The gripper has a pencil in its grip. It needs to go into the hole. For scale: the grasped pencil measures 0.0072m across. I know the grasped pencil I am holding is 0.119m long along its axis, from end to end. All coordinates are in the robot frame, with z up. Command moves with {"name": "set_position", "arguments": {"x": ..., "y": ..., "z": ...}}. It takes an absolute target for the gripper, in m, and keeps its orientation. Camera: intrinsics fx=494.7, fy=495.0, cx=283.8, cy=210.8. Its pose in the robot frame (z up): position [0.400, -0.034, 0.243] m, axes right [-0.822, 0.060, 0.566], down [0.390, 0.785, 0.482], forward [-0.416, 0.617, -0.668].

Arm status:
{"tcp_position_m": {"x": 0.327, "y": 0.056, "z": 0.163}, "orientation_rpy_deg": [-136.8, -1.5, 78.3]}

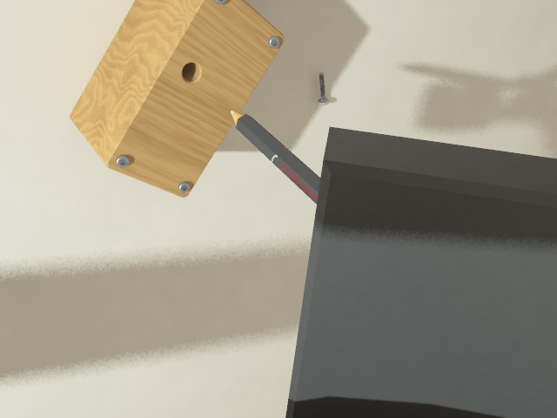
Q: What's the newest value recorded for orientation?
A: [-136.8, -1.5, 78.3]
